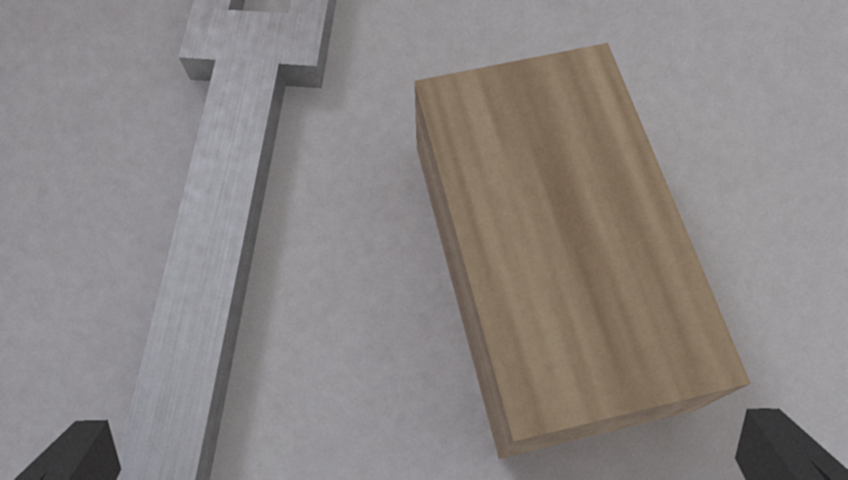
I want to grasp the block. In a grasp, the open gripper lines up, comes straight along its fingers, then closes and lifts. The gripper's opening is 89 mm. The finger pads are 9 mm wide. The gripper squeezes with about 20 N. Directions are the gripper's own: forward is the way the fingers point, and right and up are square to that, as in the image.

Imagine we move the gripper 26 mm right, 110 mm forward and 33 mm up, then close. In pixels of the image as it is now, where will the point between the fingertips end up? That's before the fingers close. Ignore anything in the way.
[521, 44]

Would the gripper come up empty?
Yes.
